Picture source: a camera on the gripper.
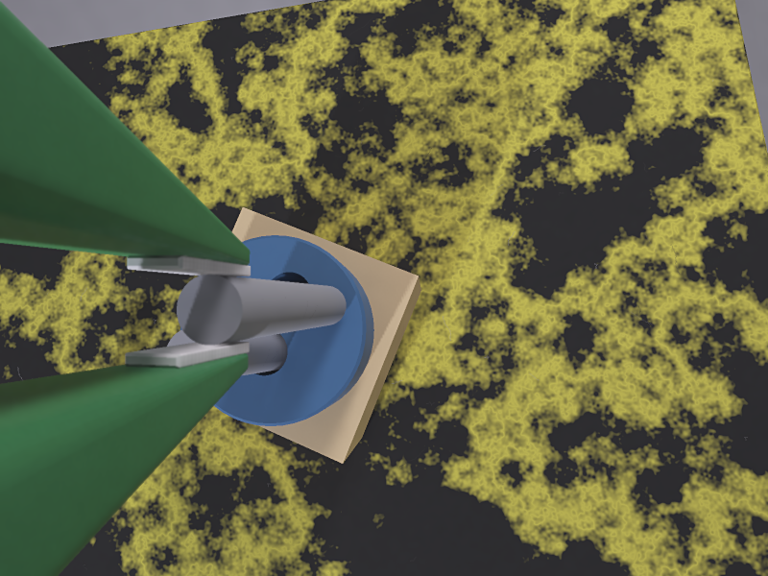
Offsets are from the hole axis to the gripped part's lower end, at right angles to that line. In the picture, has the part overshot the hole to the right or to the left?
It has overshot to the right.
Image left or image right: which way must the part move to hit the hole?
Image left
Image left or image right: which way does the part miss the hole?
Image right
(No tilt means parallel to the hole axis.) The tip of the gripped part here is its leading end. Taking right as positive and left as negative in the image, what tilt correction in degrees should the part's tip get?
-5°
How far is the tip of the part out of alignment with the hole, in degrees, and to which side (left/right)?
5 degrees, right
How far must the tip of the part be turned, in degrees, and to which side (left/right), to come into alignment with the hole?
5 degrees, left
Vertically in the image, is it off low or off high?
Low
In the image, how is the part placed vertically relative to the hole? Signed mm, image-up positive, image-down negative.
-4 mm
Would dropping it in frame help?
No
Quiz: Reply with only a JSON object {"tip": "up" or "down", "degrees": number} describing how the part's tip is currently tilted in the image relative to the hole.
{"tip": "up", "degrees": 5}
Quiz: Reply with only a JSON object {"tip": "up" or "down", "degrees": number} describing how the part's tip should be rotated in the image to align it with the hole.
{"tip": "down", "degrees": 5}
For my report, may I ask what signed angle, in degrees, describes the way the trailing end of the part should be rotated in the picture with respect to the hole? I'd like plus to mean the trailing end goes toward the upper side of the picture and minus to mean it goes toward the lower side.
+5°
